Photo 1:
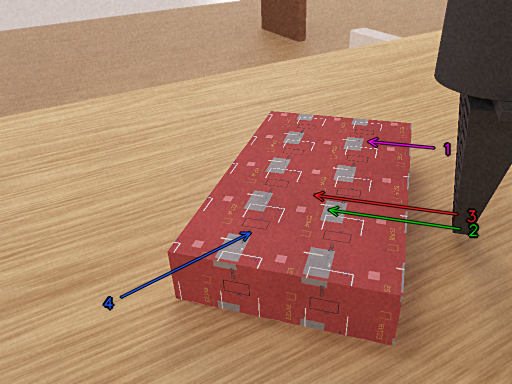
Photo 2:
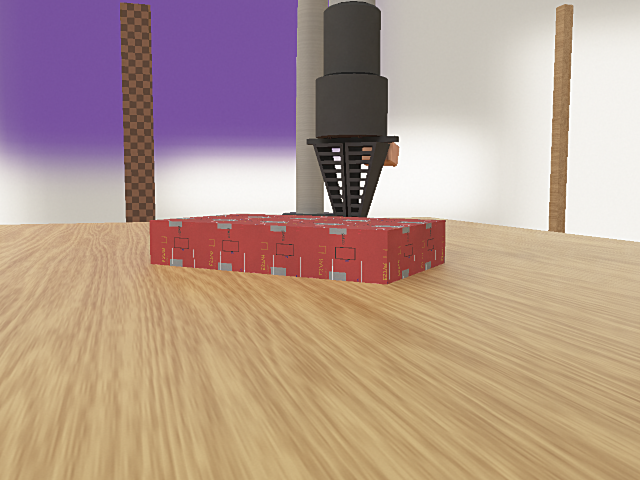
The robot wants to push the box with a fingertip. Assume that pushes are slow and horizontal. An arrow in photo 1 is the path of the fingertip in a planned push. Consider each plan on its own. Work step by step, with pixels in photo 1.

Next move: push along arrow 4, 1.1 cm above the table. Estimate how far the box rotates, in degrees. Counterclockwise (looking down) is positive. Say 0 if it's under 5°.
Center of mass: (314, 195)
Path: (121, 297) to (249, 233)
Looking along the push, its line passes 0.3 cm left of the center of mass.
The fingertip meets that side 55° from head-on, so it slides along it, and the force ends up right of the center of mass.
That turns it counterclockwise.
Answer: 11

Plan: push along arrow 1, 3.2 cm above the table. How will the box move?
Center of mass: (314, 195)
Path: (433, 147) to (368, 141)
Looking along the push, its line passes 7.5 cm right of the center of mass.
Pushing on the right turns it counterclockwise.
Answer: It slides, and turns counterclockwise by about 15° (seen from above).
